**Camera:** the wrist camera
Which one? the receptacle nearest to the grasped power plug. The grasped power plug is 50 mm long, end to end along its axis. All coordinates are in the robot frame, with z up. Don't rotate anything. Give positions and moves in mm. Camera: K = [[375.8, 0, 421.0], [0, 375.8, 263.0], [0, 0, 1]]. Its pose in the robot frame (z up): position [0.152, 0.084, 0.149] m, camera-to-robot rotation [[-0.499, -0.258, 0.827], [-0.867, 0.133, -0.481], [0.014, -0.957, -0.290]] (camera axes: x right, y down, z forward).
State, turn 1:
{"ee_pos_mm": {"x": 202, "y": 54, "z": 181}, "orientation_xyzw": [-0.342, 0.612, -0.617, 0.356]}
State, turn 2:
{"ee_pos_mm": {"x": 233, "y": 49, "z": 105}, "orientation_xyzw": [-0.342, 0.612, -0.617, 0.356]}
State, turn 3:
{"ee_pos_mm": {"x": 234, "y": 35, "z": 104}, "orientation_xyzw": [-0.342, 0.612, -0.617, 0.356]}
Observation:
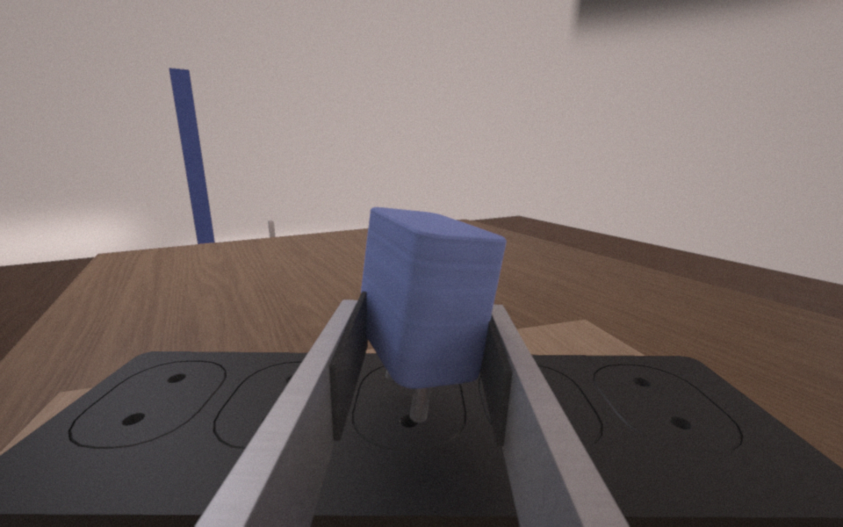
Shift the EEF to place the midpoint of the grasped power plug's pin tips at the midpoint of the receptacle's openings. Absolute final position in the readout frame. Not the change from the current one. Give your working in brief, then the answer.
Now at {"x": 234, "y": 35, "z": 104}
Move by {"x": 3, "y": -4, "z": -4}
x: 234 + 3 = 237
y: 35 - 4 = 31
z: 104 - 4 = 100
Final answer: {"x": 237, "y": 31, "z": 100}
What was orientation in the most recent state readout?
[-0.342, 0.612, -0.617, 0.356]
